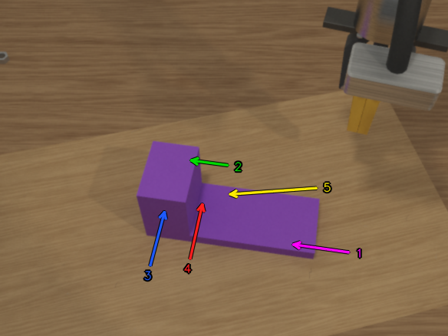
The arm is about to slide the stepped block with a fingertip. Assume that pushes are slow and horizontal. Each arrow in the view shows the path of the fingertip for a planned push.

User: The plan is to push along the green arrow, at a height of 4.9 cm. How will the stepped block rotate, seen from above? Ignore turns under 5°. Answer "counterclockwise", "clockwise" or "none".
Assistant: counterclockwise
